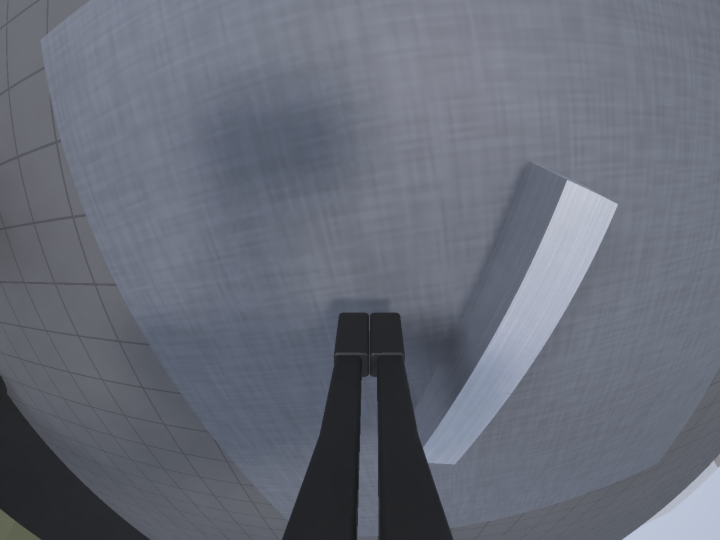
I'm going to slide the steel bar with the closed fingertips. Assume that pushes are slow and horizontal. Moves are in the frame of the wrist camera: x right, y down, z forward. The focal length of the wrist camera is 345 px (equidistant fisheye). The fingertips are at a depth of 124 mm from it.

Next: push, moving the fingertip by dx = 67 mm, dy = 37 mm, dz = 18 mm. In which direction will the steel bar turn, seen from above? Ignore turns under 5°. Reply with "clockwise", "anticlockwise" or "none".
anticlockwise
